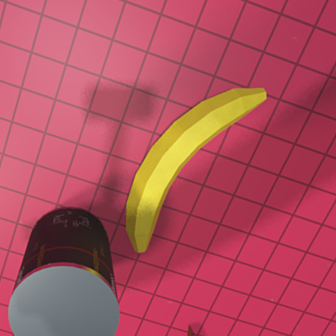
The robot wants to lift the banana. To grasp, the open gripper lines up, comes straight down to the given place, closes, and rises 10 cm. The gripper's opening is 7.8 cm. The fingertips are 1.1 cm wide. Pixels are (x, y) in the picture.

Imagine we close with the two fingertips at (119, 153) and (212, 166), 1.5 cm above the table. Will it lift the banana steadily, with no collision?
No
